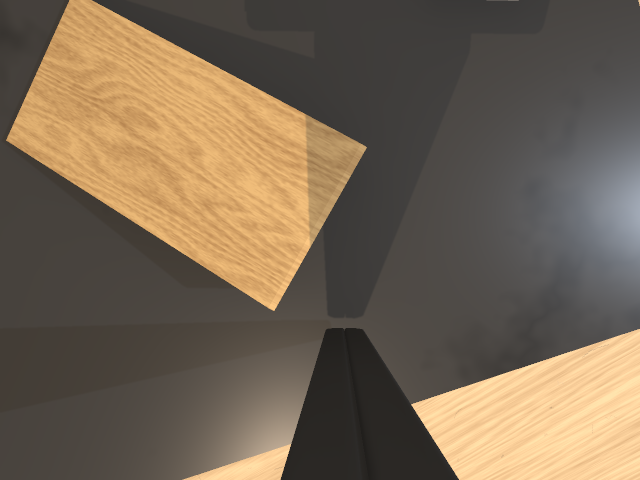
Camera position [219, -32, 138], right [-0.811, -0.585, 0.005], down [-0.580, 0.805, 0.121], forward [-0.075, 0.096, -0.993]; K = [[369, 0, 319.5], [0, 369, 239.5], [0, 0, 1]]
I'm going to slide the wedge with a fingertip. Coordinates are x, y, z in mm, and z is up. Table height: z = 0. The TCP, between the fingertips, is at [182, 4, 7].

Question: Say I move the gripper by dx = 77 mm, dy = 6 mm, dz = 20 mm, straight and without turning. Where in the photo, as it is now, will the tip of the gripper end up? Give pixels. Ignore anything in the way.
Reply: [128, 230]

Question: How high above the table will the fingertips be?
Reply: 27 mm

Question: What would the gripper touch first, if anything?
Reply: The wedge

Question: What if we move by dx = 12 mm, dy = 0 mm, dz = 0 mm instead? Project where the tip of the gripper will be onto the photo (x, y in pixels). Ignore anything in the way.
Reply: [317, 316]
